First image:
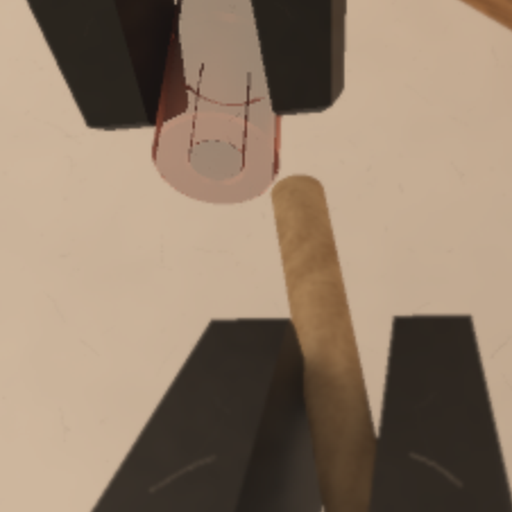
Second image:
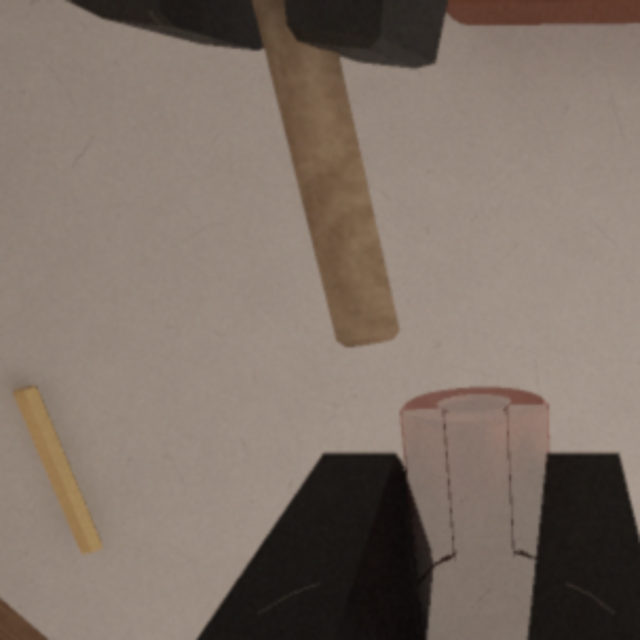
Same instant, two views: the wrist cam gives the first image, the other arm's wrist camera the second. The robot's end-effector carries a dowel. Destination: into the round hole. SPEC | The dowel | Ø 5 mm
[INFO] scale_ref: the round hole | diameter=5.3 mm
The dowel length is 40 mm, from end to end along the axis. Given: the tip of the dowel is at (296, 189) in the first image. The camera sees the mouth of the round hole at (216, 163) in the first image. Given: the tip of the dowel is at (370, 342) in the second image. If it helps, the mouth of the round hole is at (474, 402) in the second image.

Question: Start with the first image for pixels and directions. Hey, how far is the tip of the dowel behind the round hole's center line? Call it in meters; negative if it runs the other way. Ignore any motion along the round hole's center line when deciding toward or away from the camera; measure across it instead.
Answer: -0.0024

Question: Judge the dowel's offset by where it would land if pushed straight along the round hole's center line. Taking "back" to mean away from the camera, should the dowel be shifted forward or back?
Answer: back

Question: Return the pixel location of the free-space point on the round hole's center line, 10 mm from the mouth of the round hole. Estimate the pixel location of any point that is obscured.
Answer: (209, 236)

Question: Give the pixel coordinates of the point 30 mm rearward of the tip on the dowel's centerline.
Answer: (348, 463)

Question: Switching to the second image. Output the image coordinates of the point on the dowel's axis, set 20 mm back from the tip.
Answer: (306, 68)

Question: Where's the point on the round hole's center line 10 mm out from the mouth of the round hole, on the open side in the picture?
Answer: (467, 278)

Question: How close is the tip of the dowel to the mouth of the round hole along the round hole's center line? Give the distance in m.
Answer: 0.0050 m

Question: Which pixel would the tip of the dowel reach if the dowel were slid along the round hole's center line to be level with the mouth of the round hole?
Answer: (376, 403)

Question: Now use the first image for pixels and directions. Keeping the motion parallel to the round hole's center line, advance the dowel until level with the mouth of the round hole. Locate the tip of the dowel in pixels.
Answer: (297, 154)
